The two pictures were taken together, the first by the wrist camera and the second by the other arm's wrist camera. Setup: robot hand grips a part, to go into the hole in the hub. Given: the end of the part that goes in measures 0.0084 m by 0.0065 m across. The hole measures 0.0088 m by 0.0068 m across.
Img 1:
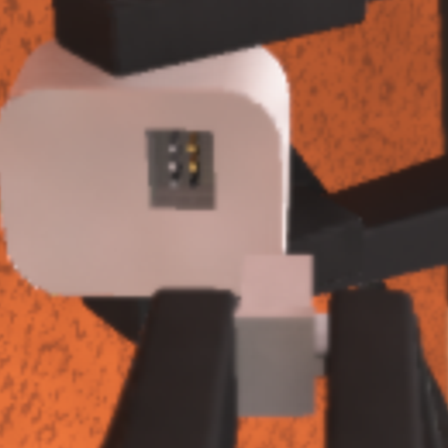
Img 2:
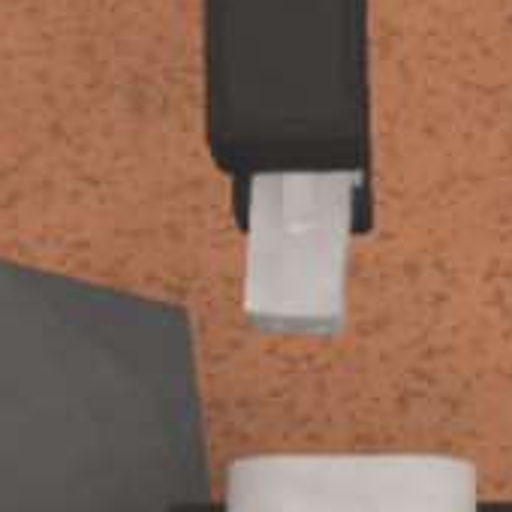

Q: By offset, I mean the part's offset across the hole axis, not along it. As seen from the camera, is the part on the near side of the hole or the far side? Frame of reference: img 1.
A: far
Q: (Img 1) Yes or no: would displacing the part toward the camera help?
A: Yes
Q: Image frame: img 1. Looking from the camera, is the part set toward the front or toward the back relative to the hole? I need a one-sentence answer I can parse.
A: It is set toward the back.
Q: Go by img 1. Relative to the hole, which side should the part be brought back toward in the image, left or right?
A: Left
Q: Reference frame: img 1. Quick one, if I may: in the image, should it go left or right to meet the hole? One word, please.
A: left
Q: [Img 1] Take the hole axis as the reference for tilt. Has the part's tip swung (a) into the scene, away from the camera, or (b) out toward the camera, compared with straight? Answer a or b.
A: a
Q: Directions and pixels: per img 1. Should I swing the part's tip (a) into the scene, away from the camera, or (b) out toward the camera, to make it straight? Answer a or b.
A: b
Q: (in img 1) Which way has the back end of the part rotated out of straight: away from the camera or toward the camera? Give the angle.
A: Toward the camera, 4°
